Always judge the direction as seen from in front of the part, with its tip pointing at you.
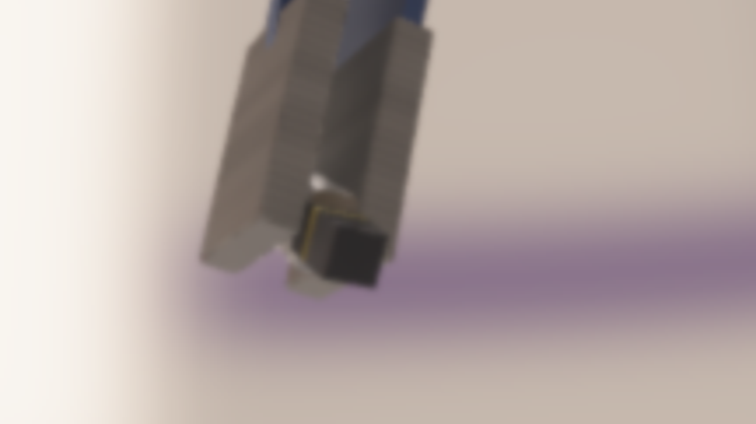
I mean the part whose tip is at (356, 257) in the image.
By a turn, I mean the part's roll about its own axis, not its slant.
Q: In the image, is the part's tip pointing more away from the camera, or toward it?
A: toward
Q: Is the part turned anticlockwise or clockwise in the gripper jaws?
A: anticlockwise
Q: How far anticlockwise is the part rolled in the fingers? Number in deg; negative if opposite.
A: 6
